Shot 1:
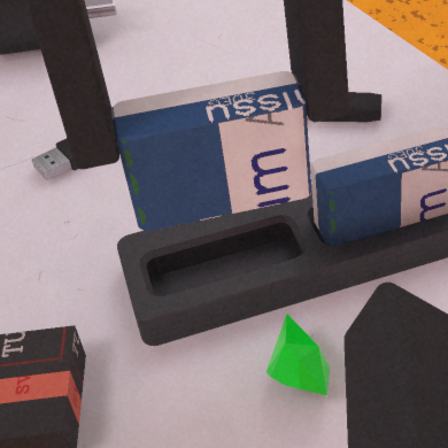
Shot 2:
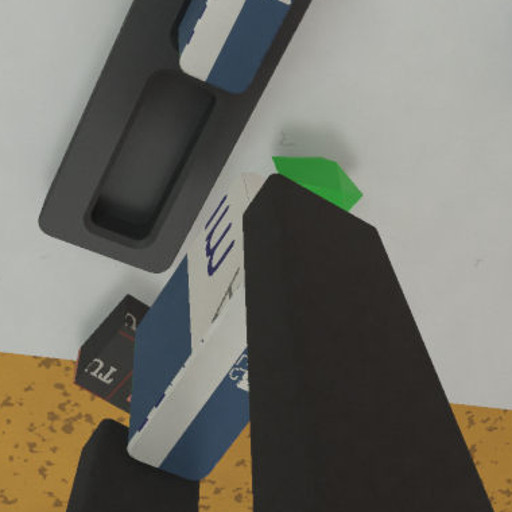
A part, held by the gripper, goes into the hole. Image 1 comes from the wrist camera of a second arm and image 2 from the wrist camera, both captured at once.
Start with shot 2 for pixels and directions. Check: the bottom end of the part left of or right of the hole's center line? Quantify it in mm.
right, 16.5 mm

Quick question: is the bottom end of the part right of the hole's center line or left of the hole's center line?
right

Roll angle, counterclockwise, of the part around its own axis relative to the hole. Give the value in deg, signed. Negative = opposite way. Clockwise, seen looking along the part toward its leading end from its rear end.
-5

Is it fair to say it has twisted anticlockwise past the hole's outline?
No

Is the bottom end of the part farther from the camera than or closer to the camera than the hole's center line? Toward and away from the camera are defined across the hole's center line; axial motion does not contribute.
farther

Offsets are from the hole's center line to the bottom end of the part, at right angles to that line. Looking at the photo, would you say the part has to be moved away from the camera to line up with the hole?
No

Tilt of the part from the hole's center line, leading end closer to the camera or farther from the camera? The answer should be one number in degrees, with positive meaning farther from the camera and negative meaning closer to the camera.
0
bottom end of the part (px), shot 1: (222, 196)
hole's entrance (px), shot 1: (223, 254)
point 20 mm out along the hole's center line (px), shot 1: (216, 212)
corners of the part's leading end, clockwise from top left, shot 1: (135, 195), (298, 162), (311, 197), (141, 232)
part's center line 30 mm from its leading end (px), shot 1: (210, 118)
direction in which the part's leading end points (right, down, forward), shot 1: [0.05, 0.74, 0.67]
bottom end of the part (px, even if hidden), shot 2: (217, 270)
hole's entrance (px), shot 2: (151, 163)
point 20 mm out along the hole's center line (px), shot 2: (149, 196)
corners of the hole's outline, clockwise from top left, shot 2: (159, 70), (221, 97), (144, 247), (86, 225)
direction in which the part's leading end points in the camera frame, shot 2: [-0.07, -0.35, 0.93]
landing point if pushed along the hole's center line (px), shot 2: (208, 185)
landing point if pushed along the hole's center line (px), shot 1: (237, 290)

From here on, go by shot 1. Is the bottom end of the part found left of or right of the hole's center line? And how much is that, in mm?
right, 2.9 mm

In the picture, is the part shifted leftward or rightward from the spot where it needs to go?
It's shifted rightward.
